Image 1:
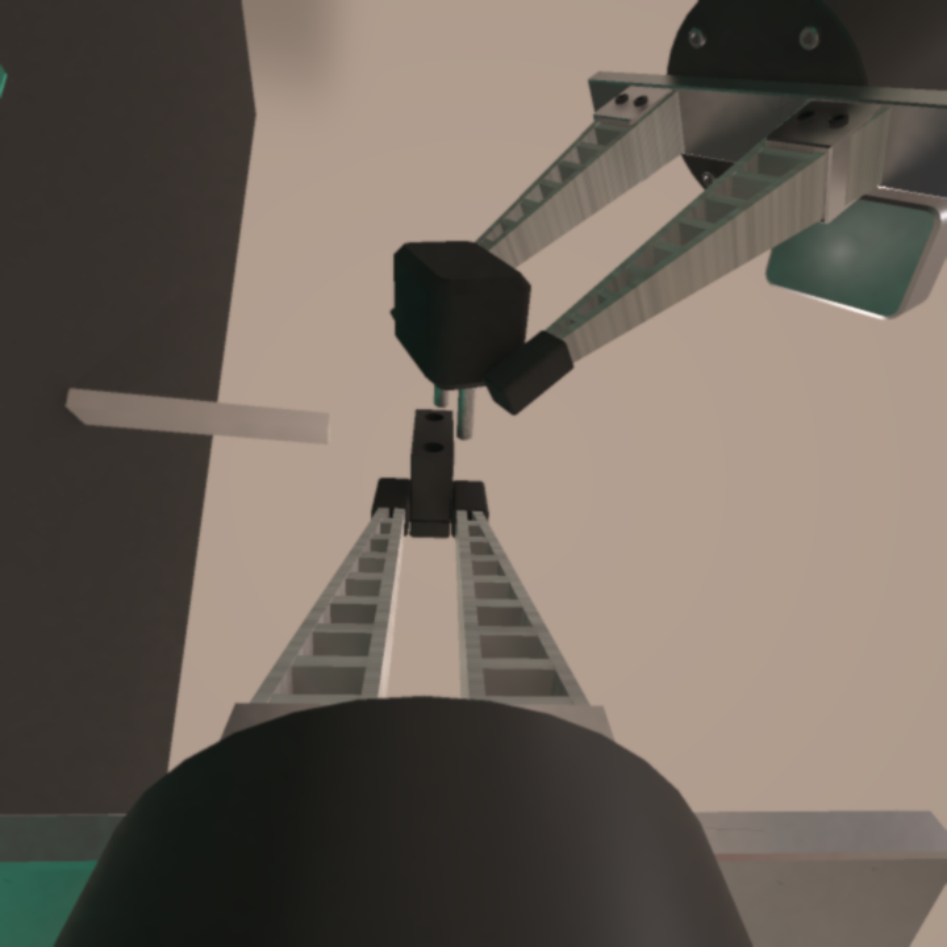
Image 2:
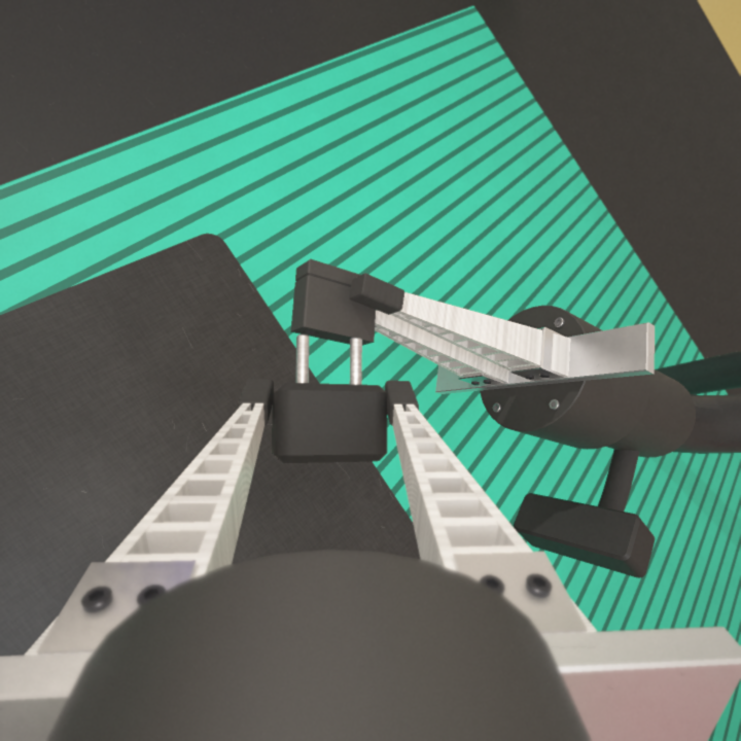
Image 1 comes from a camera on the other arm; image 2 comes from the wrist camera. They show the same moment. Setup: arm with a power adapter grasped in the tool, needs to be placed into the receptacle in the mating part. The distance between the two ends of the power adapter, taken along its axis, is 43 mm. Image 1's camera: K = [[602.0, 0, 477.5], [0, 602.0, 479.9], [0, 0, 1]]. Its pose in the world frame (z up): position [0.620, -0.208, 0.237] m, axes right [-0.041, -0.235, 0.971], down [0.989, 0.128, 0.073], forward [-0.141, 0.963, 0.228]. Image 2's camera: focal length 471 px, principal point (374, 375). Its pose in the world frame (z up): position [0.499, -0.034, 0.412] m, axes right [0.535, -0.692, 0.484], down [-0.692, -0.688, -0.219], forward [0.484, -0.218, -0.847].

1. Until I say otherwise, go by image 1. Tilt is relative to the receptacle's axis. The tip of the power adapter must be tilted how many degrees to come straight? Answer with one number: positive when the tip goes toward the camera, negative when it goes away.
+4°
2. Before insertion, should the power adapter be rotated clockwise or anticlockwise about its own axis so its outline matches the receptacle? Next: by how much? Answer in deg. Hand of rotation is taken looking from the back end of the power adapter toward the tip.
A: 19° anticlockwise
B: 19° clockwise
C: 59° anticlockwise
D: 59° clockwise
B
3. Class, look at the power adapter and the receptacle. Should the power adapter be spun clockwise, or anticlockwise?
clockwise
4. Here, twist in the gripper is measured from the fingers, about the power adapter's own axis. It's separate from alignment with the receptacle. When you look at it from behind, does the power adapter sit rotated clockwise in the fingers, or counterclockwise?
clockwise
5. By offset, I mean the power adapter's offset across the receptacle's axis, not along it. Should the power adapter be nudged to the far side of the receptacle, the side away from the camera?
No
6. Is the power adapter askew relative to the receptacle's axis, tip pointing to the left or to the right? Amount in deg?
right, 1°
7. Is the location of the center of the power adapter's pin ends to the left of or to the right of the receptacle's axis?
right
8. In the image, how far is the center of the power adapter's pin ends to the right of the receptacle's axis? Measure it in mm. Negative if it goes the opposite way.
5
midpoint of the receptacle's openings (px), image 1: (433, 431)
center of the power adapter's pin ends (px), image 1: (452, 420)
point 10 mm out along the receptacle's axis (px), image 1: (434, 396)
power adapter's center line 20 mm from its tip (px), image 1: (455, 351)
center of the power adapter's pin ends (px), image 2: (329, 336)
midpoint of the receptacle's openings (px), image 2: (333, 337)
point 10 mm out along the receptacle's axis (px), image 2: (331, 363)
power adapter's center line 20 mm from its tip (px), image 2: (329, 393)
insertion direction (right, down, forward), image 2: [0.06, -0.99, 0.16]
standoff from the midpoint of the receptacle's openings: 1 mm
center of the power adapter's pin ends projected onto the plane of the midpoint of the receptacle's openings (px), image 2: (330, 332)
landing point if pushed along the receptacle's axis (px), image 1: (452, 425)
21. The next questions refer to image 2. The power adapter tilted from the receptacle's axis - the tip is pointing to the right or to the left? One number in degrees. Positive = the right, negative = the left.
-4
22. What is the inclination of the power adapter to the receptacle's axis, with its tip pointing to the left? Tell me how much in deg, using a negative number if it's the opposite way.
4
